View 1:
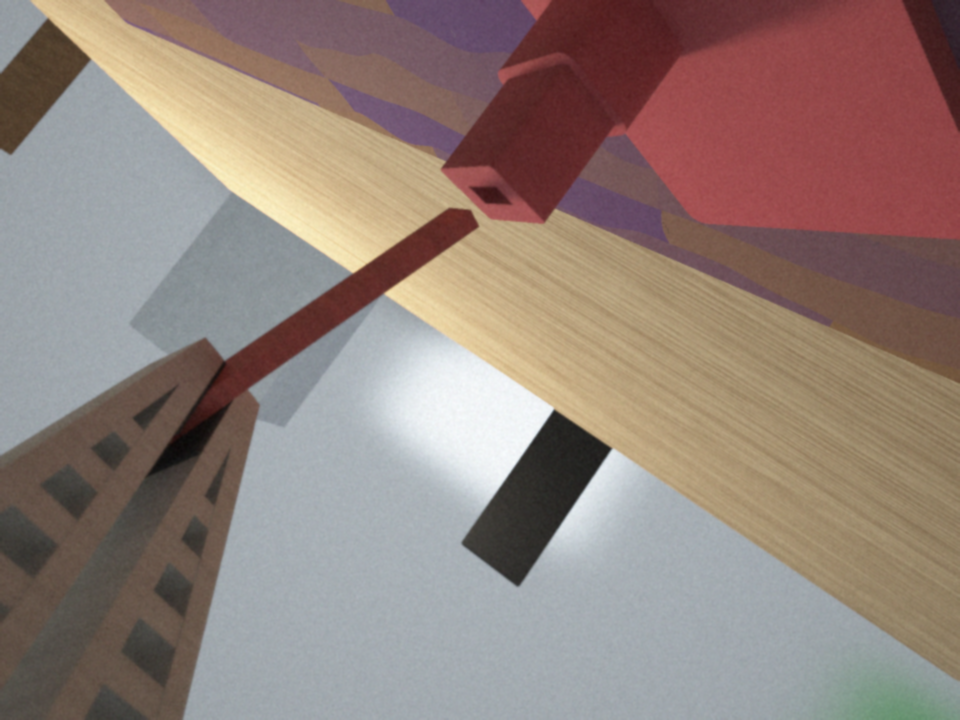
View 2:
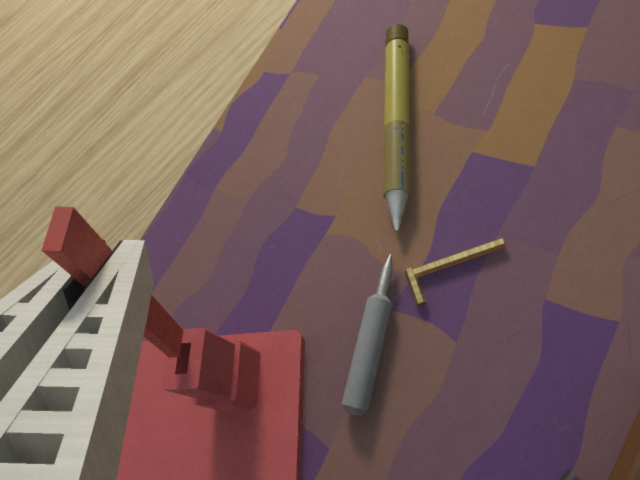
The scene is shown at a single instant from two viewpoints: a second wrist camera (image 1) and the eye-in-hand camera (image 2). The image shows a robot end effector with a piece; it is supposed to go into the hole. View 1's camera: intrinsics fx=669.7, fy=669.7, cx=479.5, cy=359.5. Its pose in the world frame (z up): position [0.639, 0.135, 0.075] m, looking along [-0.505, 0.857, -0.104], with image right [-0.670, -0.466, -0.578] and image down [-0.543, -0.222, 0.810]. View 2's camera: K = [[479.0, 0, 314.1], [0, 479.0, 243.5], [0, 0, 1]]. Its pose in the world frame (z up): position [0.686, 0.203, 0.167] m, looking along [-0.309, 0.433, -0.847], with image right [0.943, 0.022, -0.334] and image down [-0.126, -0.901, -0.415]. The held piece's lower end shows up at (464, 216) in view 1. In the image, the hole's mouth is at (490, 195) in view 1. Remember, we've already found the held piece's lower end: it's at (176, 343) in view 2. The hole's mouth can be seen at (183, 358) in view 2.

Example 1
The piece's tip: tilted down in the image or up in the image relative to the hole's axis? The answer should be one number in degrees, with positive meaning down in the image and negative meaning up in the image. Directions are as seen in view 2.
7
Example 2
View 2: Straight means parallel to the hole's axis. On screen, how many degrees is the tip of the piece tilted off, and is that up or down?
7°, down
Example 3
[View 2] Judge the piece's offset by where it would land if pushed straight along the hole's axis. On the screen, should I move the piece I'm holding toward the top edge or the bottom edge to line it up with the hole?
bottom
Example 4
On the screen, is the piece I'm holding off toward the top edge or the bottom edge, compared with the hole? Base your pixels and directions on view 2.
top
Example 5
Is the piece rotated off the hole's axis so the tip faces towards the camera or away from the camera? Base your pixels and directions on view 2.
Away
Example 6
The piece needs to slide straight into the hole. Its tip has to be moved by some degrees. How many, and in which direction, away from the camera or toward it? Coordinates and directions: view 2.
17 degrees, toward the camera.
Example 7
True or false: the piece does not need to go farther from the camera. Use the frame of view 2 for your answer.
True
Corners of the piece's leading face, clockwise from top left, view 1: (449, 207), (470, 209), (479, 226), (457, 223)
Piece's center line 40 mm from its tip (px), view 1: (260, 357)
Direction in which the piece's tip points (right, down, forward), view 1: [0.77, -0.59, 0.24]
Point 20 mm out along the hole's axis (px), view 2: (141, 342)
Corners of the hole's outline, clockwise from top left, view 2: (179, 343), (191, 342), (187, 373), (174, 374)
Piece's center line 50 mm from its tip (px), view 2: (111, 280)
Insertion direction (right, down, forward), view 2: [0.33, 0.41, 0.85]
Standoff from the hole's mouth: 4.6 mm
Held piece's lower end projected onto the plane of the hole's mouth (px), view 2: (184, 347)
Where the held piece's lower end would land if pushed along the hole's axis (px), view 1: (480, 194)
